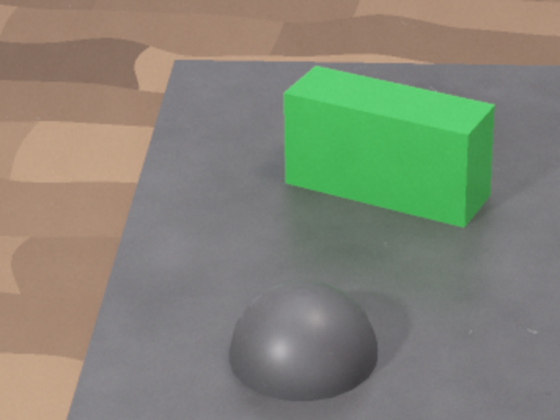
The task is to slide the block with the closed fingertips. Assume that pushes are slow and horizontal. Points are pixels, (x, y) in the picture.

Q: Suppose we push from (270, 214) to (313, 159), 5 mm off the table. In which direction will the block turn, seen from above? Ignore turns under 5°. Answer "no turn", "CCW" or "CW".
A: CW
